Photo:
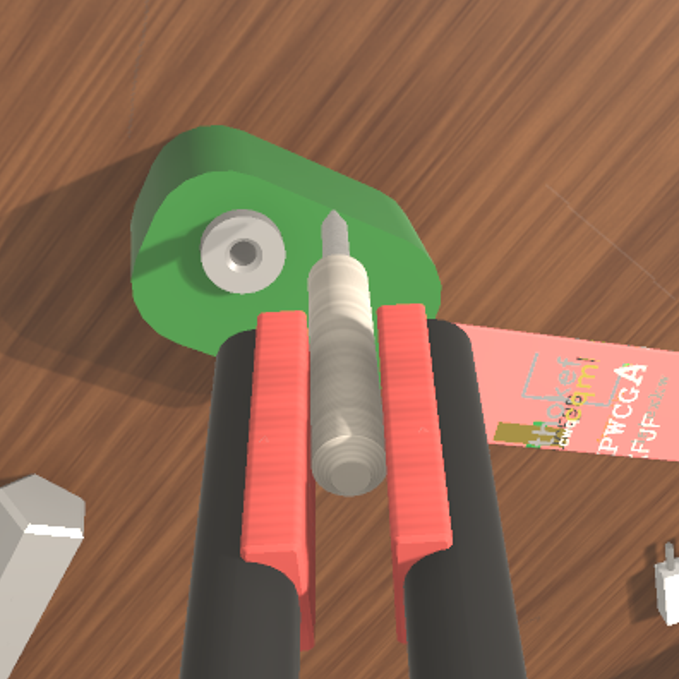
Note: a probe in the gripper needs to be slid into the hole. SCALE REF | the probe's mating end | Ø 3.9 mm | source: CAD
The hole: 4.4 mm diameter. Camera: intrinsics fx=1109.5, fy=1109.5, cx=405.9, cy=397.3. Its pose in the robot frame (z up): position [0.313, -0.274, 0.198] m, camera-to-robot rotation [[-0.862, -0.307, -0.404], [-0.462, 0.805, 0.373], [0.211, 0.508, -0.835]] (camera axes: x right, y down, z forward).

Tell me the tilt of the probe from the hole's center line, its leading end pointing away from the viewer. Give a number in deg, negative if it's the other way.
-1

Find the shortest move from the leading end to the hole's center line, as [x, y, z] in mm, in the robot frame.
[7.1, 15.8, 0.0]

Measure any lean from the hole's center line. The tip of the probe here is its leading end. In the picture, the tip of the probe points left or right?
right

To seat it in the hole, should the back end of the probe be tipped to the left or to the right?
right

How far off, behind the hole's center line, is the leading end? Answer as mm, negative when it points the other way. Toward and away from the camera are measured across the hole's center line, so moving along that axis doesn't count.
-7

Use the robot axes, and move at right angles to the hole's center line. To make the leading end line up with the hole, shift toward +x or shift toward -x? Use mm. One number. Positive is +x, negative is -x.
7

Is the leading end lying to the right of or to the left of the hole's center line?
Right

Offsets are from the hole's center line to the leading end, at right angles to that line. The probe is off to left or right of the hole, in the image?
Right

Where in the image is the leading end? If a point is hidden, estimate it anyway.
(333, 211)

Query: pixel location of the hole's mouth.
(243, 255)

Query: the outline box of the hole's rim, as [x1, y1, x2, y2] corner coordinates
[230, 243, 257, 268]

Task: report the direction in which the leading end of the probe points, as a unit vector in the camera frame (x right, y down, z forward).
[-0.08, -0.56, 0.83]

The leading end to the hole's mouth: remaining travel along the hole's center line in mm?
10 mm

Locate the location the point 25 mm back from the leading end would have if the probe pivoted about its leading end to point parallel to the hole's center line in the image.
(361, 279)

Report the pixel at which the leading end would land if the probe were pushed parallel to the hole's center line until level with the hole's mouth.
(323, 188)
